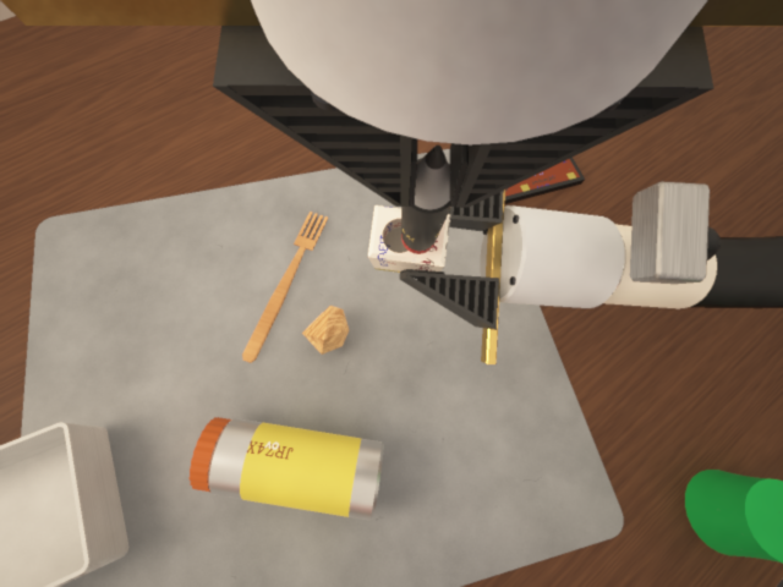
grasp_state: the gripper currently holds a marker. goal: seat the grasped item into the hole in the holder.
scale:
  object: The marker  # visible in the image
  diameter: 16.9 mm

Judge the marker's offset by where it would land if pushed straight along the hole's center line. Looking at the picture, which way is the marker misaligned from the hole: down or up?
Down

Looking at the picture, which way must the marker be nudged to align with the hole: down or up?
Up

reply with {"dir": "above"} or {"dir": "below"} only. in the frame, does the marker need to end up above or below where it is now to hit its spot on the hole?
{"dir": "above"}

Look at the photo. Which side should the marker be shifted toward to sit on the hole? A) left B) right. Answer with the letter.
A

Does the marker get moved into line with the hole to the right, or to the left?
left

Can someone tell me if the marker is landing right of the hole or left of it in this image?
It's landing right of it.
